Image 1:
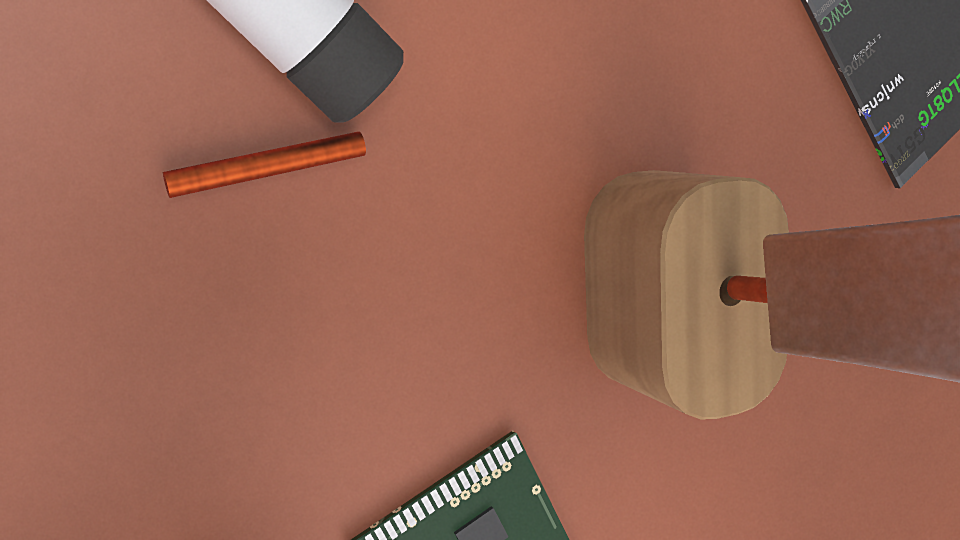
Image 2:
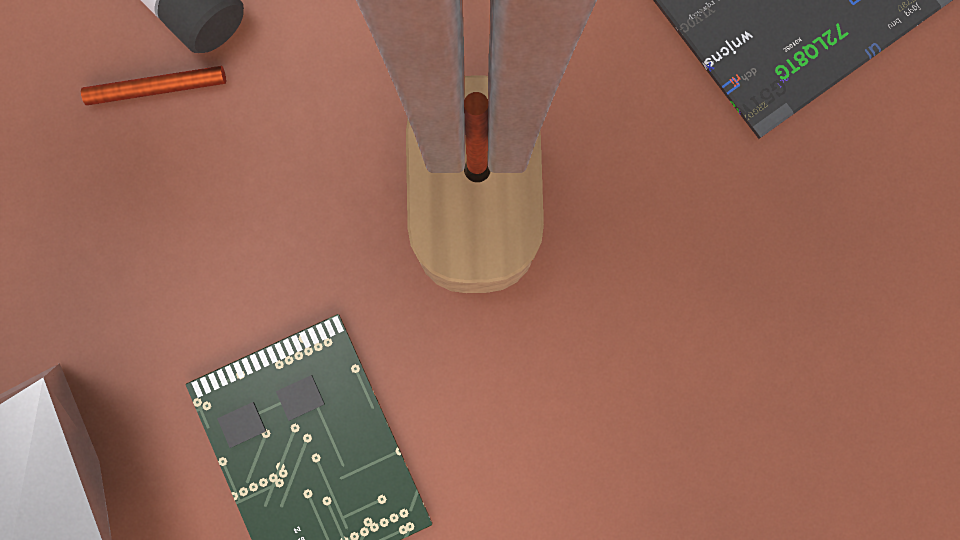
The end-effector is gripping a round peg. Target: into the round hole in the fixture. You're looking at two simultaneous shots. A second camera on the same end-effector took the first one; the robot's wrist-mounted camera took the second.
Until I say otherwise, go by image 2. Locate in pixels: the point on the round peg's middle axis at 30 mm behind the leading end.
[476, 108]

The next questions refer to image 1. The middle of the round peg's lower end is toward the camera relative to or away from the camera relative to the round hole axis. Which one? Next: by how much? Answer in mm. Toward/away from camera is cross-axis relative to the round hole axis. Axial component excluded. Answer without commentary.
Toward, 0.3 mm

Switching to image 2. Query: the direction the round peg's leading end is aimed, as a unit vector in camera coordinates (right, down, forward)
[0.01, 0.20, 0.98]

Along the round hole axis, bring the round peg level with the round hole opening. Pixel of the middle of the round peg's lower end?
[477, 165]

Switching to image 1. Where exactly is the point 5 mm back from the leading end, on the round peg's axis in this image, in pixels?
[756, 289]

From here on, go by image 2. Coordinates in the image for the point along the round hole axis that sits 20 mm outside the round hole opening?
[477, 145]

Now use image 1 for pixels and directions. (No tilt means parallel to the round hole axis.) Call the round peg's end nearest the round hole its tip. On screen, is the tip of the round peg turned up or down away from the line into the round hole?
down

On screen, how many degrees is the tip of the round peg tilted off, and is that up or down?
5°, down

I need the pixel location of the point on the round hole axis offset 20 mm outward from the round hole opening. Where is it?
[816, 311]

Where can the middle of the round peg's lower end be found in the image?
[736, 287]

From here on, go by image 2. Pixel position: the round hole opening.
[477, 169]

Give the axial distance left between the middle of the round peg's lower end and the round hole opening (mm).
1.3 mm

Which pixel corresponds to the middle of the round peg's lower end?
[477, 163]

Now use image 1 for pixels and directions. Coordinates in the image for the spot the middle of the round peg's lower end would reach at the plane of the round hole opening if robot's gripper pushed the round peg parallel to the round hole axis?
[732, 286]

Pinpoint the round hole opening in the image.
[732, 290]

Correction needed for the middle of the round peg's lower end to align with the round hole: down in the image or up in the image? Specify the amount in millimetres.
Down, 0.7 mm

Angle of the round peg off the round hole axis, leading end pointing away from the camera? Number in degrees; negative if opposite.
2

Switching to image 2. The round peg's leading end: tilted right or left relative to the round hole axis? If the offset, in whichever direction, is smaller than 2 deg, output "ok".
ok

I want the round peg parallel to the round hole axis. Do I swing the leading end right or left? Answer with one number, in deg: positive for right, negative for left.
0
